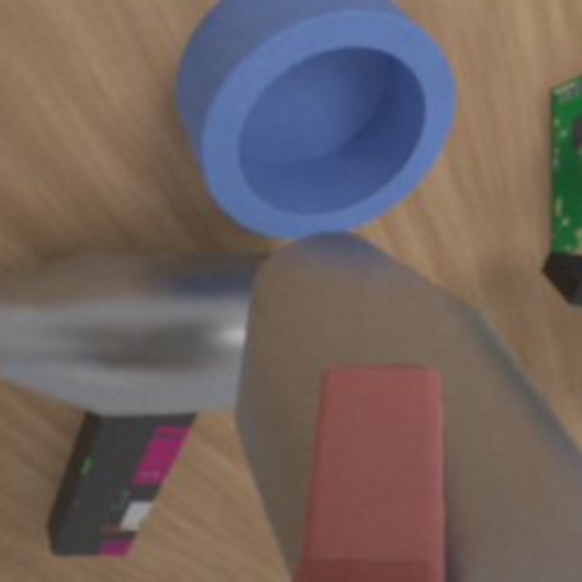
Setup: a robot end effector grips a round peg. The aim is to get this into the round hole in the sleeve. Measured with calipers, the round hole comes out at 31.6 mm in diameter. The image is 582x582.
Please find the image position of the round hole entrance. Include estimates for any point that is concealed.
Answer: [335, 136]
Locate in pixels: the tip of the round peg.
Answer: [317, 280]
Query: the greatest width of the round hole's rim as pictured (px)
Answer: 200 px
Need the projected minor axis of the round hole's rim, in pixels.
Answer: 152 px
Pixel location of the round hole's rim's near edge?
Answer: [296, 63]
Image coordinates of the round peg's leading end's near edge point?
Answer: [289, 242]
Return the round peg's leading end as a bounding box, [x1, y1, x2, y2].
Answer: [251, 231, 380, 325]
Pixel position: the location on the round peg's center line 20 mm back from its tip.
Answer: [376, 403]
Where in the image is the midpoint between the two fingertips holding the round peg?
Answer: [403, 469]
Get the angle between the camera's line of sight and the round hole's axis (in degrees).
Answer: 41°
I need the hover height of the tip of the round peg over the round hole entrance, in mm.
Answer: 26.5 mm
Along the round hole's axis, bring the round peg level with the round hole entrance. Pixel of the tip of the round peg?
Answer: [253, 161]
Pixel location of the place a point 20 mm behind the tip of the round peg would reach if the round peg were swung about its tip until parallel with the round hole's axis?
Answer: [386, 399]
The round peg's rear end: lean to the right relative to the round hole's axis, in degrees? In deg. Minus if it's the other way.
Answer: -3
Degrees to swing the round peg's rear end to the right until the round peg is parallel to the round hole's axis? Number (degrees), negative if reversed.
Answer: 3
